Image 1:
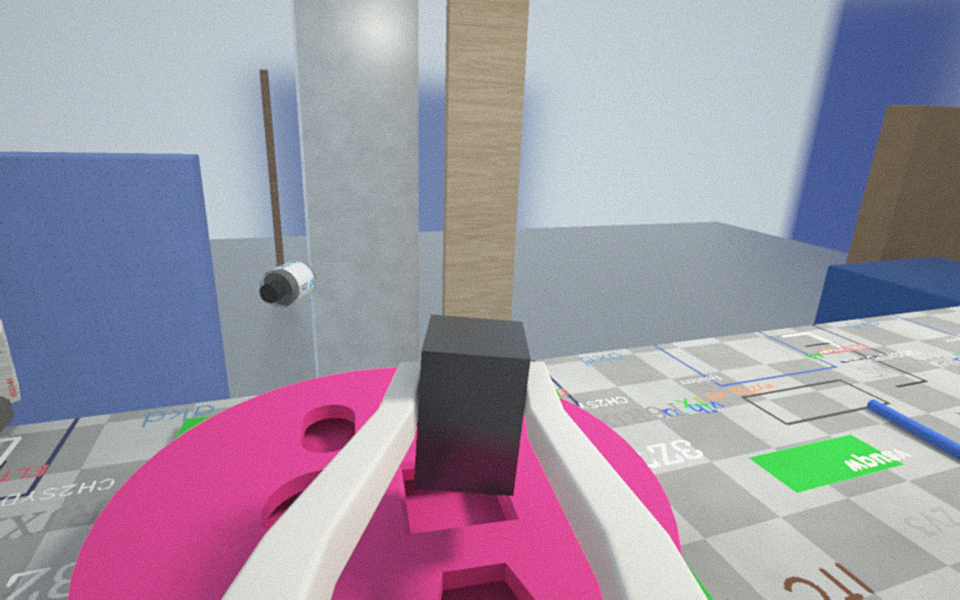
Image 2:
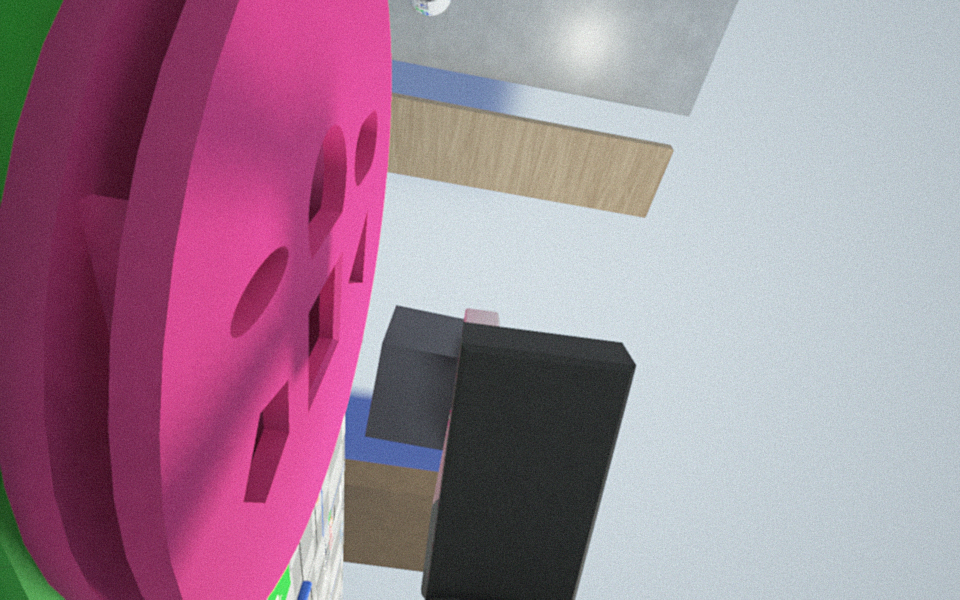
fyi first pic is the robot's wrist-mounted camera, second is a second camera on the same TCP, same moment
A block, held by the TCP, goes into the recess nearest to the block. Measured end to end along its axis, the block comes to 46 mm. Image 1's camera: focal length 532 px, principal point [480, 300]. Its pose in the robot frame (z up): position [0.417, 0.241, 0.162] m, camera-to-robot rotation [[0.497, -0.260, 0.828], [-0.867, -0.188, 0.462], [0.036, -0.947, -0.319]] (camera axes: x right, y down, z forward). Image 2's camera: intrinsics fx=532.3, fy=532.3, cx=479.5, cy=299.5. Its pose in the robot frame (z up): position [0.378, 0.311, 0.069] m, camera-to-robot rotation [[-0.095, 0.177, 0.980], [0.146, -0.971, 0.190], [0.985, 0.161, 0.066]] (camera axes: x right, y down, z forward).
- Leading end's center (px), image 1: [464, 462]
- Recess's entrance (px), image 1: [453, 489]
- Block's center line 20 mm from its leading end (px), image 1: [469, 409]
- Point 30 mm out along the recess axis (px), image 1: [455, 417]
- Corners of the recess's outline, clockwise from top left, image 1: [401, 465], [488, 456], [512, 515], [410, 529]
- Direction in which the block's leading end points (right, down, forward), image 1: [-0.09, 0.95, 0.30]
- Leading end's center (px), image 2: [381, 366]
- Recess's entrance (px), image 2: [326, 328]
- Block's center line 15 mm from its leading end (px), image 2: [428, 376]
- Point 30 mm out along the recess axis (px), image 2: [416, 343]
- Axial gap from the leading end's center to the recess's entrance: 21 mm
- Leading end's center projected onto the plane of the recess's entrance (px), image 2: [314, 356]
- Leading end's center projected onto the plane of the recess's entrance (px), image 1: [463, 513]
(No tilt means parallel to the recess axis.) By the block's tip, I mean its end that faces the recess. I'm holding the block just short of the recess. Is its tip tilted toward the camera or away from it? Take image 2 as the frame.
Toward the camera.
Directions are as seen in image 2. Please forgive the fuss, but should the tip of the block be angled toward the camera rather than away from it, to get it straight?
No
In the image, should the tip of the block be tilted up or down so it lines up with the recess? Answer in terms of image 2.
down
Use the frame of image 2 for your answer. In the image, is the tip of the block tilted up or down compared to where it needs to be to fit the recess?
up
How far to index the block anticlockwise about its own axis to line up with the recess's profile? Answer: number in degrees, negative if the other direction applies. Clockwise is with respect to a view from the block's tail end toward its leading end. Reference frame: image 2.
12.8
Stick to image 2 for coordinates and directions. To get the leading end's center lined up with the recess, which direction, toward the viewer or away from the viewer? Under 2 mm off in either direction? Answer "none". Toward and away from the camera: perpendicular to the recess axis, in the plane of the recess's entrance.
Away
